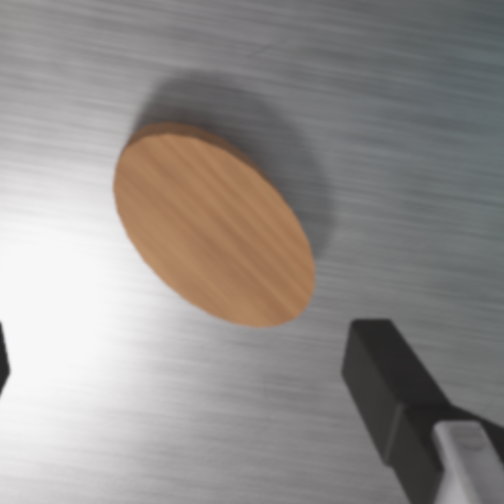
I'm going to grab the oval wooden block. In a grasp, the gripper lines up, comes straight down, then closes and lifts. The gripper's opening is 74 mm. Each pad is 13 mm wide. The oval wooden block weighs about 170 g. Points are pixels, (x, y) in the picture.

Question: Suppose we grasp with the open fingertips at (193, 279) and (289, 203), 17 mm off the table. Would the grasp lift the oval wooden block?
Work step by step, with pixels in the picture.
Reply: Way in: a finger hits the oval wooden block at (201, 299).
Answer: No.
